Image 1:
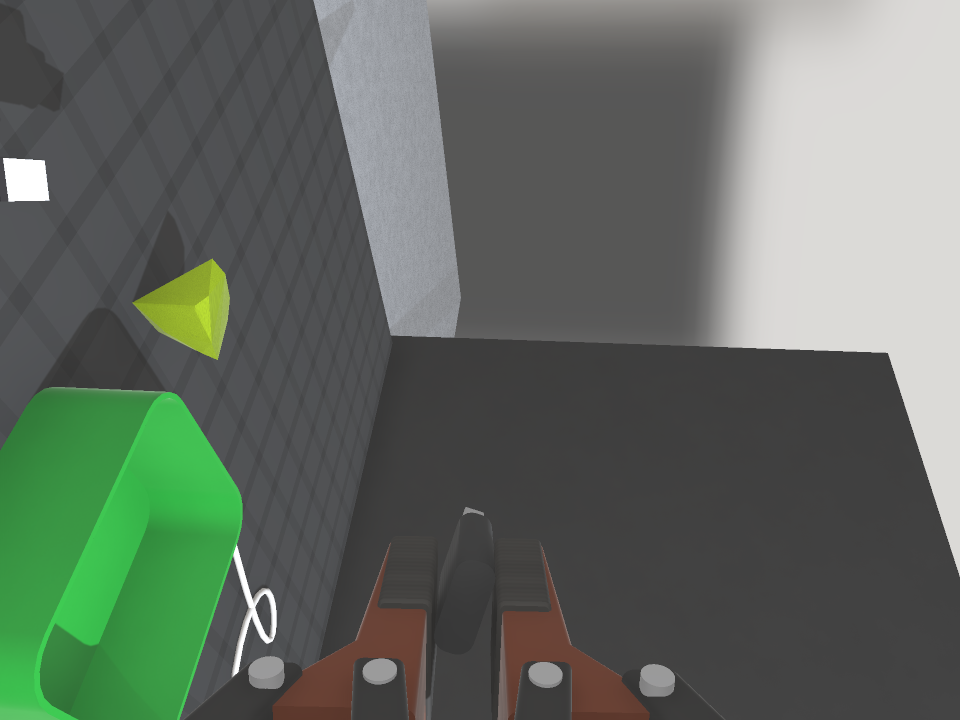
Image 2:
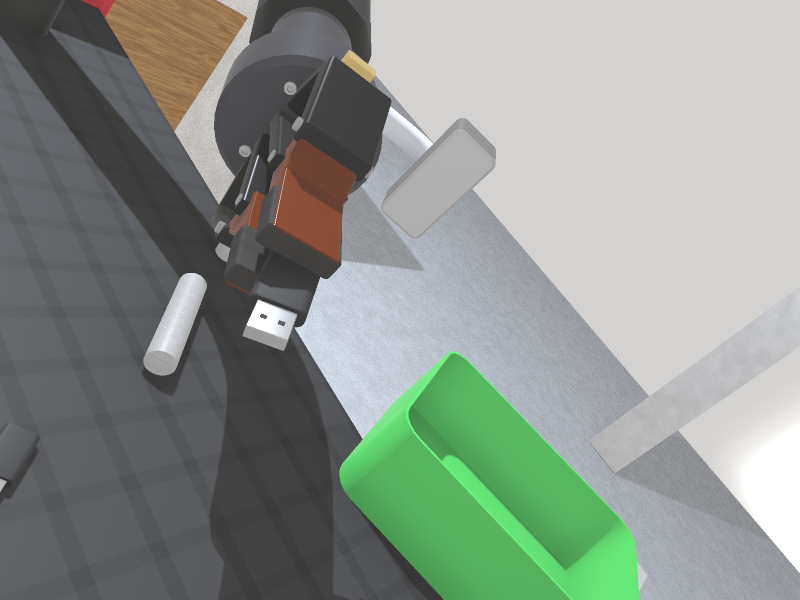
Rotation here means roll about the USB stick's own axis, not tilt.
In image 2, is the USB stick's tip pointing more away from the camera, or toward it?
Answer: Toward
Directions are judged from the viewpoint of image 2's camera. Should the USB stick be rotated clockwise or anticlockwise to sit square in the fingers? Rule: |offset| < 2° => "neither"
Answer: Clockwise
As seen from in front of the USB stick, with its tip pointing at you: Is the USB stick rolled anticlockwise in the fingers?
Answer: Yes
